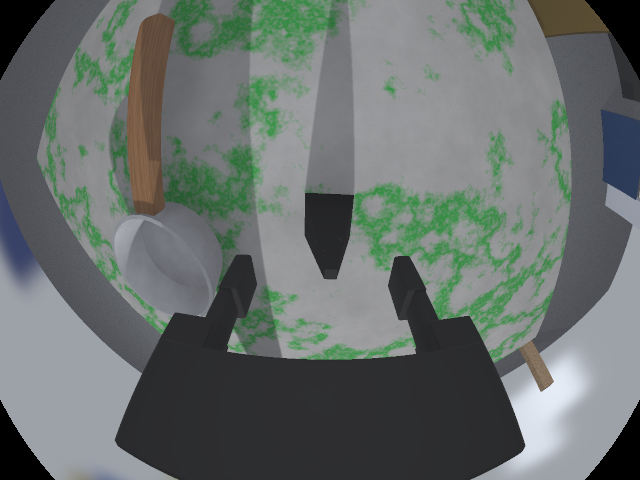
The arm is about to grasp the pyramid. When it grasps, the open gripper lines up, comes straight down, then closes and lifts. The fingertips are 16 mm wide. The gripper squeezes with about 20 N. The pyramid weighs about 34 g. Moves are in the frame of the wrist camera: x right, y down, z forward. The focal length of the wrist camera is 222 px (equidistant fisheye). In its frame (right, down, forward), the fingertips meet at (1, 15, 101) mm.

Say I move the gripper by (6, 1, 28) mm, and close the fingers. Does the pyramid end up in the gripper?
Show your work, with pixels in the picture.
Open fingertips: (278, 265) and (386, 266)
Their height above the table: 53 mm
Way in: clear.
The fingers overlap it by 17 mm from their tips.
Width at the pads: 13 mm
Once gripped, the pads press on it about 10° from head-on.
Weight: about 34 g
Center of mass: (328, 228), 4 mm horizontally from the middle of where it's gripped
The pads can hold that.
Answer: Yes.

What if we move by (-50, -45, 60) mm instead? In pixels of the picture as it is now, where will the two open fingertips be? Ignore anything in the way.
(217, 201) and (297, 199)

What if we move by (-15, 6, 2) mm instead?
(227, 280) and (358, 284)

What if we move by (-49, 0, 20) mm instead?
(190, 263) and (290, 267)

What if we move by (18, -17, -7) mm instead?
(289, 233) and (431, 235)

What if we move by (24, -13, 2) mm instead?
(305, 242) and (433, 243)

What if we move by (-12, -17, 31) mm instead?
(249, 235) and (355, 236)

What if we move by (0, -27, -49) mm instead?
(202, 190) and (446, 192)

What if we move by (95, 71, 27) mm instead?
(412, 364) and (482, 349)
